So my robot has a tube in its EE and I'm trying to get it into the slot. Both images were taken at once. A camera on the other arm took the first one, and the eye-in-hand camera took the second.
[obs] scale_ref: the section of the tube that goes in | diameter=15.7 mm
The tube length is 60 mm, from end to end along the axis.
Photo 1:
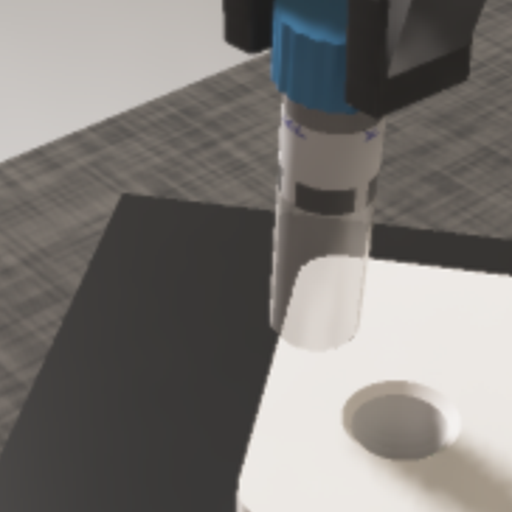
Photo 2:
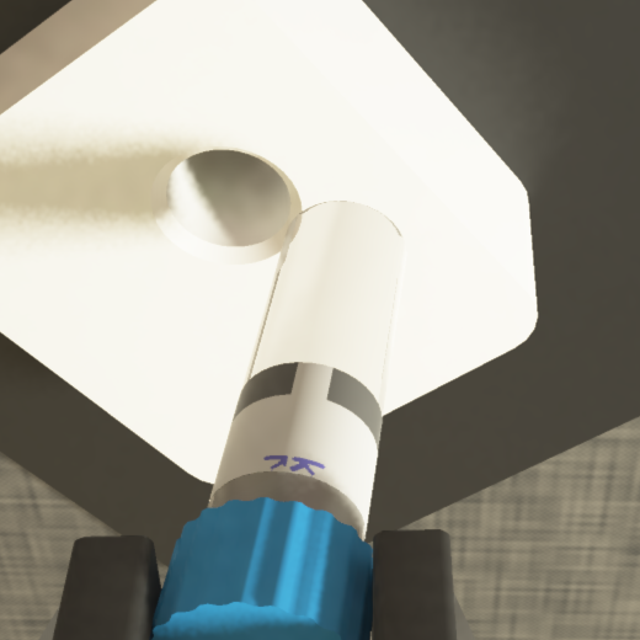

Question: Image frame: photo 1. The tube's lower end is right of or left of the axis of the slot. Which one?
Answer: Left
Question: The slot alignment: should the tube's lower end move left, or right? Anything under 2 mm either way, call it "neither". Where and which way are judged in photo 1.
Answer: Right
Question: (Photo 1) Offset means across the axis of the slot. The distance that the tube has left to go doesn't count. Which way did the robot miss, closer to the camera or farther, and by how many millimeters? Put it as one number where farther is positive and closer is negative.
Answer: +8.5 mm
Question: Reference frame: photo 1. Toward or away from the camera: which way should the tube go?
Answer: Toward the camera
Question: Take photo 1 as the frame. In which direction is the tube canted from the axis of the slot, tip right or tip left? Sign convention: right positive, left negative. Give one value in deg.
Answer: -2
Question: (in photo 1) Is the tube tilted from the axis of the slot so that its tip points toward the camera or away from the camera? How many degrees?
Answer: Away, 3°
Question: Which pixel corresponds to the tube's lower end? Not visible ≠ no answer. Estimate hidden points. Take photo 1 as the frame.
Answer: (314, 323)
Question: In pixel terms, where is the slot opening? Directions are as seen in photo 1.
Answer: (400, 419)
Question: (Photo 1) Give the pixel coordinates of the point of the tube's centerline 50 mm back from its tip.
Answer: (338, 69)
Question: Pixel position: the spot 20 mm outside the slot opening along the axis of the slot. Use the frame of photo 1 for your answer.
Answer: (410, 330)
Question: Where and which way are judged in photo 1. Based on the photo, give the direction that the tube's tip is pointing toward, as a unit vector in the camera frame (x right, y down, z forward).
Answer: [-0.06, 0.66, 0.75]
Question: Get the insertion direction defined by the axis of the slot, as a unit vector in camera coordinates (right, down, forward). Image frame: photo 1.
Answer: [-0.03, 0.70, 0.71]
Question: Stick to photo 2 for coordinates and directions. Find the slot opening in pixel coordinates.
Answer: (226, 207)
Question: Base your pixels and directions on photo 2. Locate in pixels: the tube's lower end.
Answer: (346, 244)
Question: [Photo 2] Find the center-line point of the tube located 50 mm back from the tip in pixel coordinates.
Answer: (275, 574)
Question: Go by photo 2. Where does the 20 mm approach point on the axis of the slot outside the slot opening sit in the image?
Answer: (203, 305)
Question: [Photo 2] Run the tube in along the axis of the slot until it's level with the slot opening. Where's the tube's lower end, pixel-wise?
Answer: (353, 182)
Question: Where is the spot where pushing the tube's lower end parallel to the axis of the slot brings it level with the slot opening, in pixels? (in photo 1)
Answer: (311, 381)
